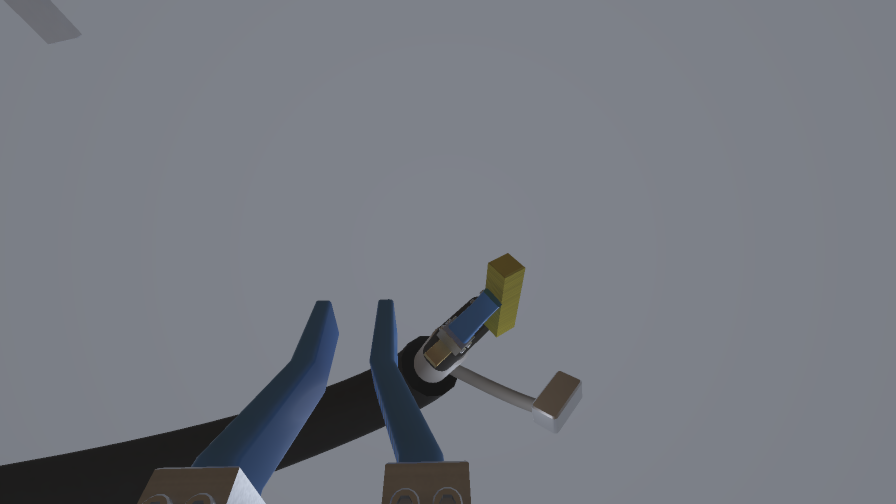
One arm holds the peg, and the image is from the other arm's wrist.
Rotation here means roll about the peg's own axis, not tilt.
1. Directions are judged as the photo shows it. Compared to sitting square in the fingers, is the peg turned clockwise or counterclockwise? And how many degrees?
Clockwise, 14 degrees

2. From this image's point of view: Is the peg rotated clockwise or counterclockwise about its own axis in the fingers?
Clockwise

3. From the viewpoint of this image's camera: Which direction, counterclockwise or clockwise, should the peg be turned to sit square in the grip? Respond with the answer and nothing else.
Counterclockwise

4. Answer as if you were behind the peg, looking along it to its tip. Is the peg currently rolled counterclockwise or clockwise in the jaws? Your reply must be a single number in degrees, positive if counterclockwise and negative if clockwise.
14

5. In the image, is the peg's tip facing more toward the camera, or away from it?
Toward
